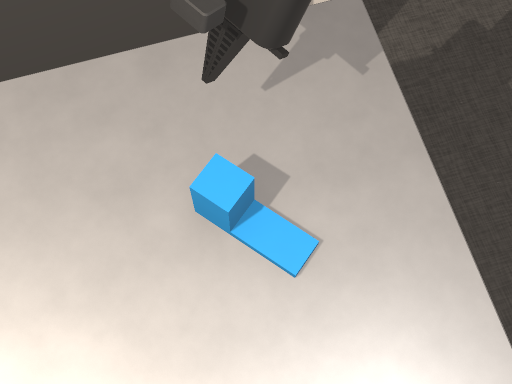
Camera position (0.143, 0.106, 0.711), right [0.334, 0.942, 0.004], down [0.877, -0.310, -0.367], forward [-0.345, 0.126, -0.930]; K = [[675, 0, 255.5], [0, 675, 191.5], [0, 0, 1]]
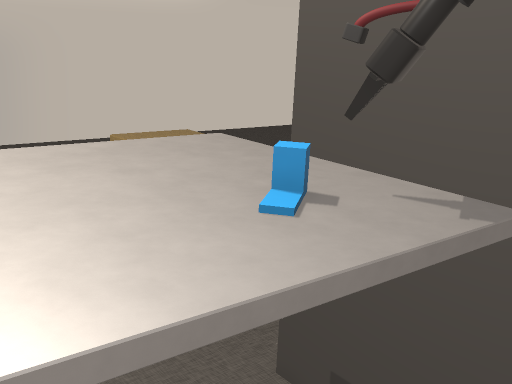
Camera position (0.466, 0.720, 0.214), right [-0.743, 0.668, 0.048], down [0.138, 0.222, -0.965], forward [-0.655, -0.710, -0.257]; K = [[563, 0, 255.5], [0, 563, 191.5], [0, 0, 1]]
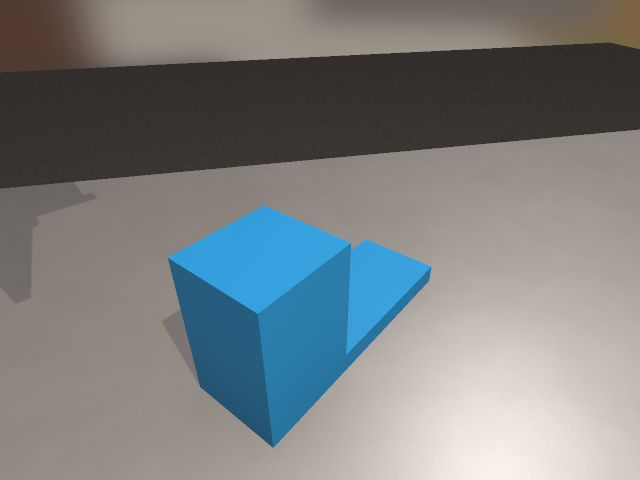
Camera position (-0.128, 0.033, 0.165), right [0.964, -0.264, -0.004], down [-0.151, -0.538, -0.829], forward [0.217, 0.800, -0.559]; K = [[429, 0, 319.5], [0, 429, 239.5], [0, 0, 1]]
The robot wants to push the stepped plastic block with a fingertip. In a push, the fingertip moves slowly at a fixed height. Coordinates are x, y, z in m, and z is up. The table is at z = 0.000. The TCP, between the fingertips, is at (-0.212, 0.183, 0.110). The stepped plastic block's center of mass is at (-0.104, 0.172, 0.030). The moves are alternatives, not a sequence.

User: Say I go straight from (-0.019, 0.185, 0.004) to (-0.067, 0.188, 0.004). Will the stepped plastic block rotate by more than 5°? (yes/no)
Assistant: yes

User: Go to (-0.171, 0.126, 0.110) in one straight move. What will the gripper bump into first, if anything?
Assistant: Nothing

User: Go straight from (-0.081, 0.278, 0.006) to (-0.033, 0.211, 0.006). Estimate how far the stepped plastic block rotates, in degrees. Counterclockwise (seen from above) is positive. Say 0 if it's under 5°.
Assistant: -22

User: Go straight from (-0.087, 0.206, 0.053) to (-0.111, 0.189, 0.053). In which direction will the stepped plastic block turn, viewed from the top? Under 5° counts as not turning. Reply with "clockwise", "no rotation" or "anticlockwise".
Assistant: anticlockwise

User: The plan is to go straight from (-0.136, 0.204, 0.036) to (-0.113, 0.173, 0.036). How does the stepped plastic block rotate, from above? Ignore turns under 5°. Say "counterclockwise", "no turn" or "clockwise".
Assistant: counterclockwise

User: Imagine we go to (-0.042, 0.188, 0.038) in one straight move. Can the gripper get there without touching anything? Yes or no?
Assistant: No

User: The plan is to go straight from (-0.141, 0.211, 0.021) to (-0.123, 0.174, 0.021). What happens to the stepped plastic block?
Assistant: It slides, and turns counterclockwise by about 10° (seen from above).

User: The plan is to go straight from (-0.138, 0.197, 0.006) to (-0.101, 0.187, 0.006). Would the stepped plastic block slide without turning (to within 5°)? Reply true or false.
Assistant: false

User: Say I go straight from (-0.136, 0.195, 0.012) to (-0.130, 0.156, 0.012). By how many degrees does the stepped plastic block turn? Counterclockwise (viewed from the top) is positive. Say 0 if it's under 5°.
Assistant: 24

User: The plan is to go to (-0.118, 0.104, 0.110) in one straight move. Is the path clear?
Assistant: Yes.

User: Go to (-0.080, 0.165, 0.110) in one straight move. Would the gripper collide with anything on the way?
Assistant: No
